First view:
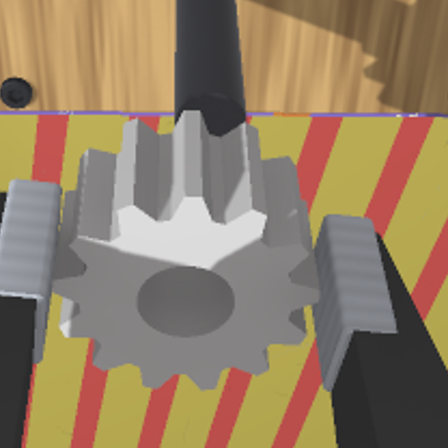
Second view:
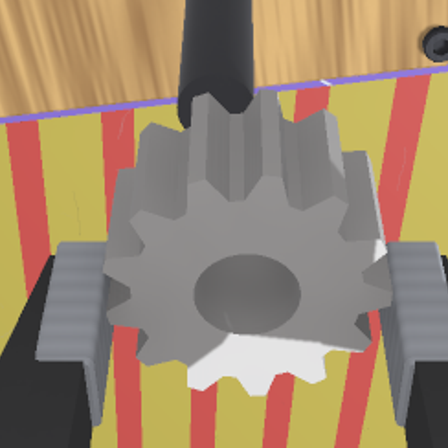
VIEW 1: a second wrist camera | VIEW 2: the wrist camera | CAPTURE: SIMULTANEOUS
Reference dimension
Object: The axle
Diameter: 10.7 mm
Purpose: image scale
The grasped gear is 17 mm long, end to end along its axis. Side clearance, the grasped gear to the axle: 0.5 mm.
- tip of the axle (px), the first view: (210, 124)
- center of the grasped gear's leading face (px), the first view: (185, 213)
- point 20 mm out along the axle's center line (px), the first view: (214, 209)
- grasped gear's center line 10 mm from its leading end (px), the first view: (185, 264)
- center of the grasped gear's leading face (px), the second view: (246, 204)
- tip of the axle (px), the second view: (215, 109)
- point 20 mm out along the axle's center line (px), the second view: (213, 195)
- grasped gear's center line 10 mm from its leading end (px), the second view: (246, 256)
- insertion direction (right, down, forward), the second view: [0.00, -0.68, 0.73]
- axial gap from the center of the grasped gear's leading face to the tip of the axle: 22 mm
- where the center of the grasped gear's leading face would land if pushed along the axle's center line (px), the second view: (245, 110)
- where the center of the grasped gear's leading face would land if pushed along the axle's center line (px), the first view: (184, 120)
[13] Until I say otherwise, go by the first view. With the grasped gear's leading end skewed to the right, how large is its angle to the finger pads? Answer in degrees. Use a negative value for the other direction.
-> 0
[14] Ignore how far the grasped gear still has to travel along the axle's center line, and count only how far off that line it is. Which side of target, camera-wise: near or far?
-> Near.
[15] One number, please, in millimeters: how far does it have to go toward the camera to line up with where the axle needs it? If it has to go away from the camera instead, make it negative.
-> -1 mm
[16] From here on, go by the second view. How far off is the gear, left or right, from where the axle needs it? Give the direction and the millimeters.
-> 4 mm right
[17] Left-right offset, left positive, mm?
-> -4 mm
